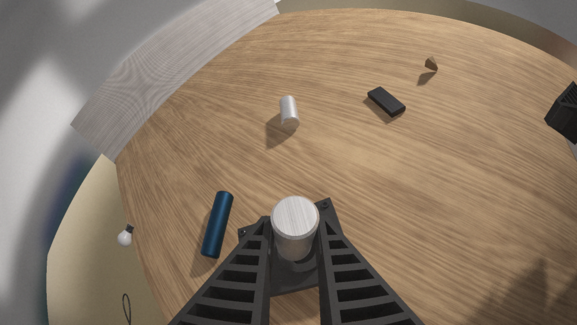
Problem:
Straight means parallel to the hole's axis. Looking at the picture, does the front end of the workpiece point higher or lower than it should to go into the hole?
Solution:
lower
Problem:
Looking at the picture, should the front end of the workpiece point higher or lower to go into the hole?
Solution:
higher
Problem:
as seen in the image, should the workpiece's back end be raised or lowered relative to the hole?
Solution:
it should be lowered.
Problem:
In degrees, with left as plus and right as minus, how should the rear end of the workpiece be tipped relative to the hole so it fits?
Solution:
+19.4°
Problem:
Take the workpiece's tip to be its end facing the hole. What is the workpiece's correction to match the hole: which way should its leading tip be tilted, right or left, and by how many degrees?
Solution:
Right, 19.4 degrees
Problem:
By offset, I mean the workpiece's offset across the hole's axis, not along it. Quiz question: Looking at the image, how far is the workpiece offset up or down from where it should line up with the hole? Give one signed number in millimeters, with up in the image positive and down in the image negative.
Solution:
-1.2 mm
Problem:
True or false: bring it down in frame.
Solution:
False
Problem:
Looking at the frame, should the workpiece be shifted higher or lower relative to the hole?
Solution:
Higher
